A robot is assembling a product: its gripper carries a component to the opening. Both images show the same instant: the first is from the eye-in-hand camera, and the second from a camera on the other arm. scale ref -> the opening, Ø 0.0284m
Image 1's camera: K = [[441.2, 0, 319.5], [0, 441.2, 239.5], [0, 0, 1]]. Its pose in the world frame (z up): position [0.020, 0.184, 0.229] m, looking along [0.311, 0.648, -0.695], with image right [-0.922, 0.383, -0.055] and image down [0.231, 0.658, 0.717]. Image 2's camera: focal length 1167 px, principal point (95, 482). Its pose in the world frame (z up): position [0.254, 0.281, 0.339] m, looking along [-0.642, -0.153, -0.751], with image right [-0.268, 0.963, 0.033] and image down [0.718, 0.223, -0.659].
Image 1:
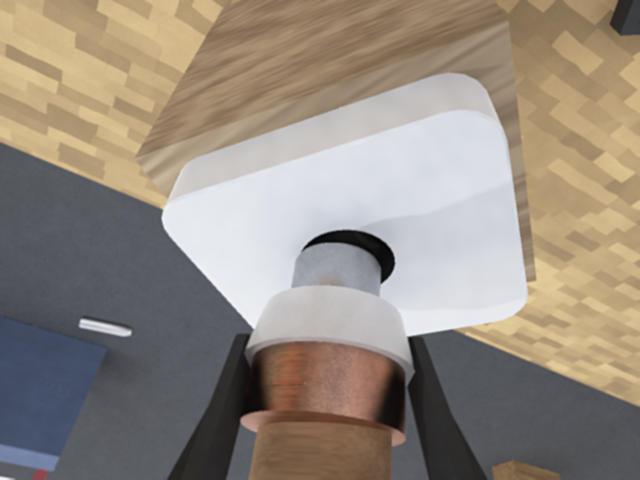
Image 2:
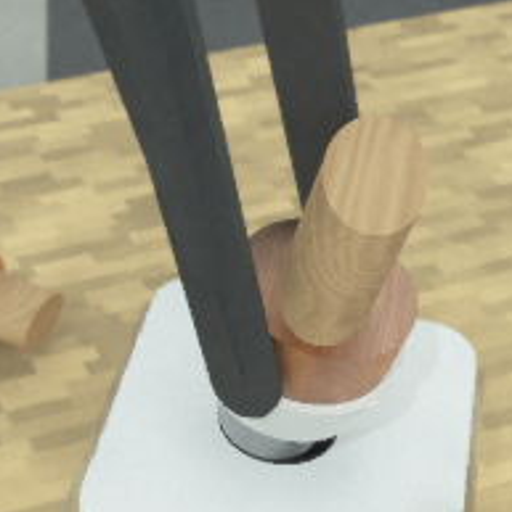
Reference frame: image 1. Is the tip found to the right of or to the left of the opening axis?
left

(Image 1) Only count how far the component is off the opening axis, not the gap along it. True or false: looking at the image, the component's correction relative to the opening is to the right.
True

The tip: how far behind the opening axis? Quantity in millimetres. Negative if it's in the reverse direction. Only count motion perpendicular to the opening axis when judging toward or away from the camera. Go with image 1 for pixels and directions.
-2

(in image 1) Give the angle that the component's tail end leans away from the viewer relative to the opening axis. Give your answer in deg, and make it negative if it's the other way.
10

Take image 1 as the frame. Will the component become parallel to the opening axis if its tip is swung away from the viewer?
yes

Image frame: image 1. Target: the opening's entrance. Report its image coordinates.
(346, 263)

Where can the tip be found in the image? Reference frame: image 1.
(337, 265)

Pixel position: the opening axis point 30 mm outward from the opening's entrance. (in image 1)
(345, 354)

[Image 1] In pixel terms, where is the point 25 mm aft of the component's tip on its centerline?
(329, 348)

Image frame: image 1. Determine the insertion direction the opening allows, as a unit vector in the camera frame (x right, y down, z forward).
[0.05, -0.72, 0.70]

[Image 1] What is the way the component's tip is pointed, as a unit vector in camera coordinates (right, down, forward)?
[0.10, -0.82, 0.56]

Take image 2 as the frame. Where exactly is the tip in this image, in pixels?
(267, 417)

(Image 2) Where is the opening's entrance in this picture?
(278, 420)

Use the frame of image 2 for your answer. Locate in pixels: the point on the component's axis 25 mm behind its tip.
(297, 349)

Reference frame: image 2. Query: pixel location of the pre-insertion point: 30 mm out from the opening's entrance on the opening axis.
(298, 324)

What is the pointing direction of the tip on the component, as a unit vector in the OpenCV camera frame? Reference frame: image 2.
[-0.14, 0.54, 0.83]

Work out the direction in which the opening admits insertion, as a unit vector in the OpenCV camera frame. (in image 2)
[-0.03, 0.66, 0.75]

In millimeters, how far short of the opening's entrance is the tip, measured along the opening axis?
2 mm

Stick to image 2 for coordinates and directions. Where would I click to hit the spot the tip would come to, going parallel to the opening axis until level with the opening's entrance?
(266, 424)

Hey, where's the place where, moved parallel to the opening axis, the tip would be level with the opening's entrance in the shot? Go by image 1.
(337, 259)

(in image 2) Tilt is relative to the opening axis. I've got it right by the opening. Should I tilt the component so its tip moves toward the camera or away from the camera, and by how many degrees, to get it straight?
Tip toward the camera, 7°
